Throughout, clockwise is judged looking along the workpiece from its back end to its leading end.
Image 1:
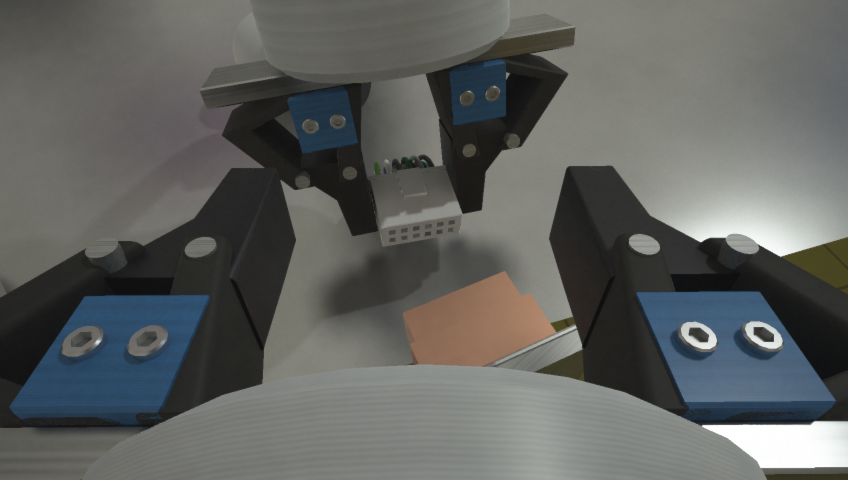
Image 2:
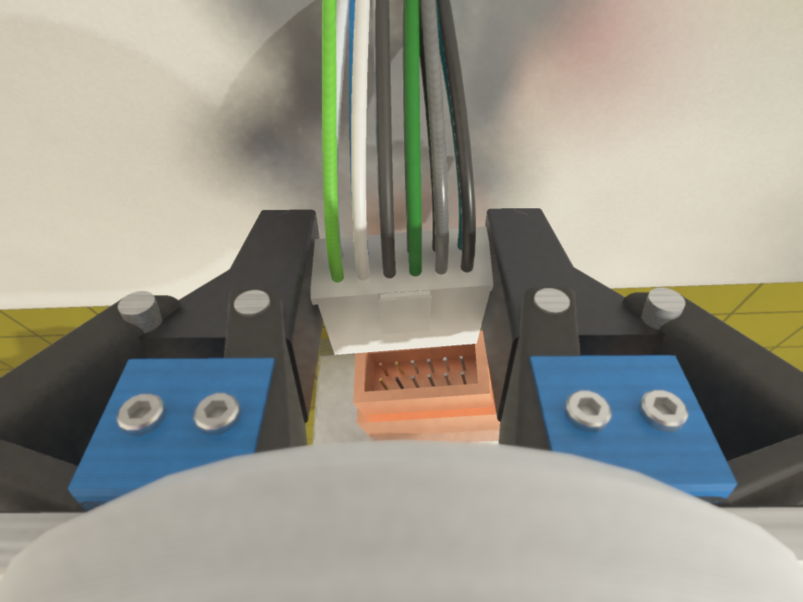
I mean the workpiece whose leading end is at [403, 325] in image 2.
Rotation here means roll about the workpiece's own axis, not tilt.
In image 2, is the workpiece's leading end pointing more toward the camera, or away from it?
away
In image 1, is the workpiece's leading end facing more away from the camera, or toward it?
toward
